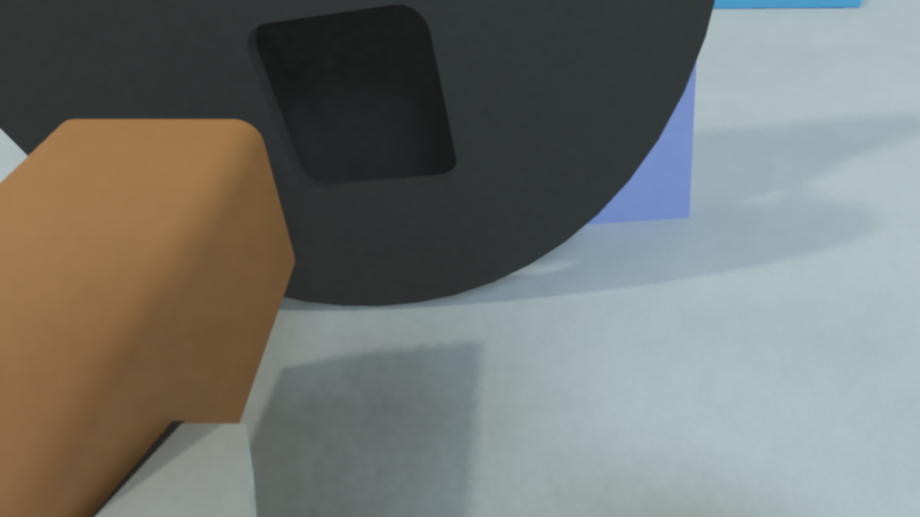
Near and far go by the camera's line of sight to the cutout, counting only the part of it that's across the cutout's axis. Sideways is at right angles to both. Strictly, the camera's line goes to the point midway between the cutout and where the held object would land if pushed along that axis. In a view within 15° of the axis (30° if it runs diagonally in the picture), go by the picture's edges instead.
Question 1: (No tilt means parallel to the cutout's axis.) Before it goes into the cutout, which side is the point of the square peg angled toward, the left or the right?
It's angled toward the left.
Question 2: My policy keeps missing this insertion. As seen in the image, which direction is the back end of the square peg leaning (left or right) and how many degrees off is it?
Right, 8 degrees
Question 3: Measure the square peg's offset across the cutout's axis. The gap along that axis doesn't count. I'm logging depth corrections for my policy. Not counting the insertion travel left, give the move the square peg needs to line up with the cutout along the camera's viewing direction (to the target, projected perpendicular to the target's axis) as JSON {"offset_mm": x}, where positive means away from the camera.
{"offset_mm": -20.2}
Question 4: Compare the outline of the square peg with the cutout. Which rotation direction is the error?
Clockwise
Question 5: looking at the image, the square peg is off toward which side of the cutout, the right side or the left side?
the left side
